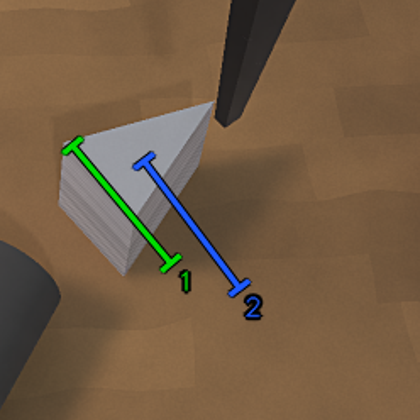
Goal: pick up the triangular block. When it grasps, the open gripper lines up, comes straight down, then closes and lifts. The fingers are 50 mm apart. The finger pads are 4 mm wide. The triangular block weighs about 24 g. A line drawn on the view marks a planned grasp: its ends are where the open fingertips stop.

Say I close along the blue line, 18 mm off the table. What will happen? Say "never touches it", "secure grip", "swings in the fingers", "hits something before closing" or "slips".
hits something before closing
